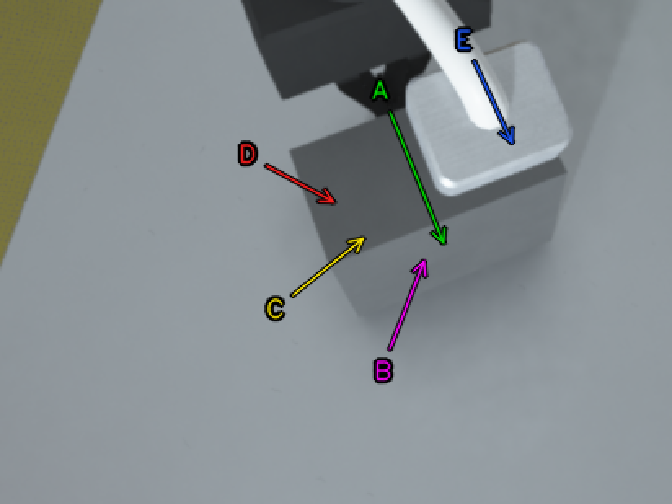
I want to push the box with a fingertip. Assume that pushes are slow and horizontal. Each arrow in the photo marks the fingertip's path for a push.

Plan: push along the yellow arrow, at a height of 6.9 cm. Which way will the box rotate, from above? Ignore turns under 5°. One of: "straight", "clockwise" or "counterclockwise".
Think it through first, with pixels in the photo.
The push goes from (292, 295) to (362, 238).
In the photo, it goes mostly right.
The center of mass is at (432, 199). Projected to the push's height, it's at (430, 184).
The push's line passes through the center of mass.
Pushing right, through the center of mass, slides it with almost no turn.
Answer: straight
